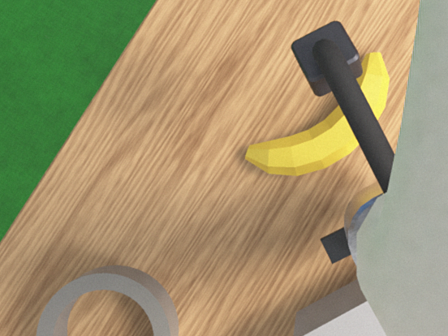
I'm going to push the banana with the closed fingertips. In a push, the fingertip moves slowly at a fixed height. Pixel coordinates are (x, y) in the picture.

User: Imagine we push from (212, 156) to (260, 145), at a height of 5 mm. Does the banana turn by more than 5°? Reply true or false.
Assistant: false
